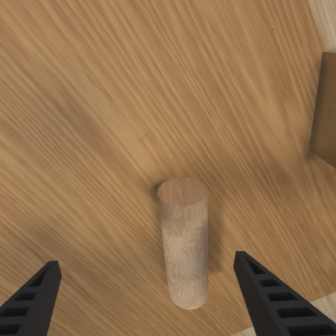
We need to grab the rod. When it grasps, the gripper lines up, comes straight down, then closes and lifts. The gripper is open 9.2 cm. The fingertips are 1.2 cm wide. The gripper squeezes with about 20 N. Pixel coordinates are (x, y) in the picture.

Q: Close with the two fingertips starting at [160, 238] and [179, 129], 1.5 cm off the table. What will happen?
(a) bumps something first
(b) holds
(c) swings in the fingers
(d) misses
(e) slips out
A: a
